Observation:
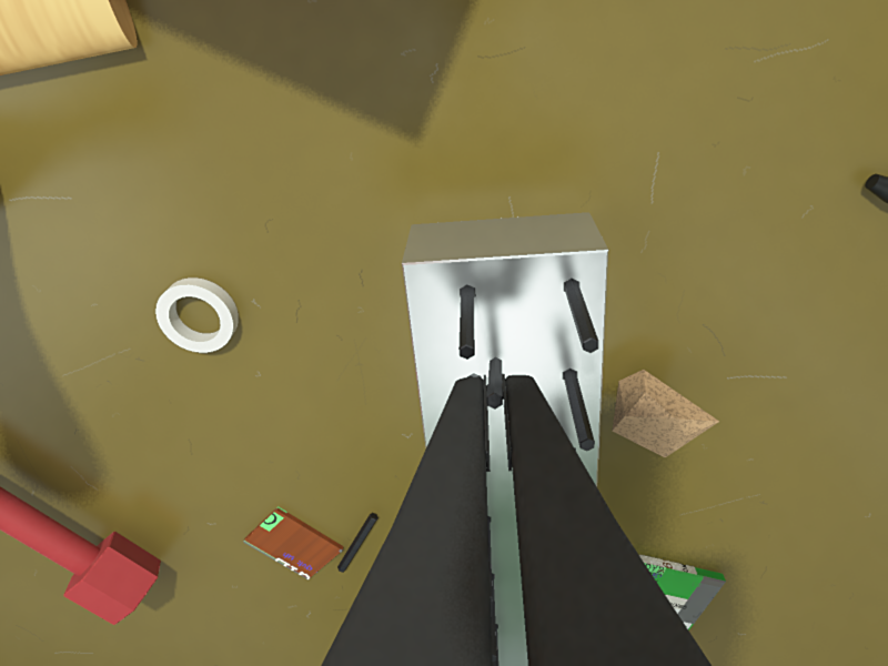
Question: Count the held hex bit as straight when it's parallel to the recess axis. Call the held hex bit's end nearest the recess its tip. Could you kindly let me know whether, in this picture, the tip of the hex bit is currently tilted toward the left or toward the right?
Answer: The tip is tilted toward the right.
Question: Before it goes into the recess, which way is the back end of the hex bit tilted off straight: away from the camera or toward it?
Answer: The back end is tilted 19° toward the camera.
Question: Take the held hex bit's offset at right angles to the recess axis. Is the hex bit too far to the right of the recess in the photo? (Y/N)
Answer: Y
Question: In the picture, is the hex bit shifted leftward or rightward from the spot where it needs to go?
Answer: It's shifted rightward.
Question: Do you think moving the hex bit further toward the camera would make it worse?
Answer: Yes
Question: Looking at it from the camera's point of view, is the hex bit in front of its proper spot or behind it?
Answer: front
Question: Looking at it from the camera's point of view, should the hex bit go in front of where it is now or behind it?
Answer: behind
